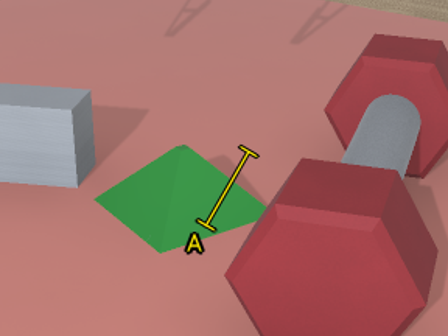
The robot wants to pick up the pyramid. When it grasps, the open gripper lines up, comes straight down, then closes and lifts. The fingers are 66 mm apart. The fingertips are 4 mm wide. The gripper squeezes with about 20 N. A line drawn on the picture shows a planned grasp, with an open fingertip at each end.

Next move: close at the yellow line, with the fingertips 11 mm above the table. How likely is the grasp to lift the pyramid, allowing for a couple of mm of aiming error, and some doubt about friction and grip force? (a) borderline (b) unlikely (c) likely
b
